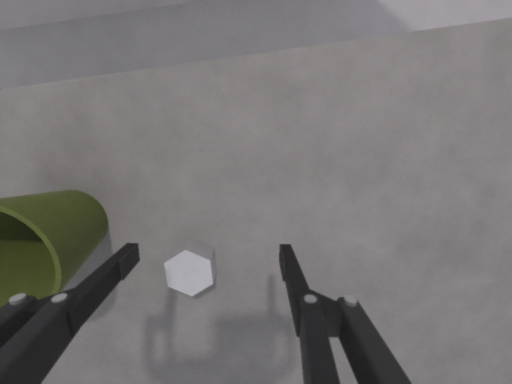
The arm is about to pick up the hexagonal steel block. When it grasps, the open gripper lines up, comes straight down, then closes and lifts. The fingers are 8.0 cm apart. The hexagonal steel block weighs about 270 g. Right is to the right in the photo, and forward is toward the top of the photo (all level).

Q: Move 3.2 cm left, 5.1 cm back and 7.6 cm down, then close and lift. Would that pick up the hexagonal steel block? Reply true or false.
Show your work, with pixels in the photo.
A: Open fingertips: (146, 262) and (234, 263)
Their height above the table: 1.4 cm
Way in: clear.
The fingers overlap it by 1.2 cm from their tips.
Width at the pads: 4.0 cm
Once gripped, the pads press on it head-on.
Weight: about 270 g
Center of mass: (192, 265), 0.4 cm horizontally from the middle of where it's gripped
The pads can hold that.
Answer: true

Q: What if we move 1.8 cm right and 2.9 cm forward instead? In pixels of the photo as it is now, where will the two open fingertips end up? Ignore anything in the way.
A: (165, 202) and (312, 204)

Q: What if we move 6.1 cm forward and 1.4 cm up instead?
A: (110, 144) and (285, 146)

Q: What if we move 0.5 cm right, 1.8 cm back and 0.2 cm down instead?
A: (151, 277) and (286, 278)

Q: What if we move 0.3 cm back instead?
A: (139, 256) and (279, 257)
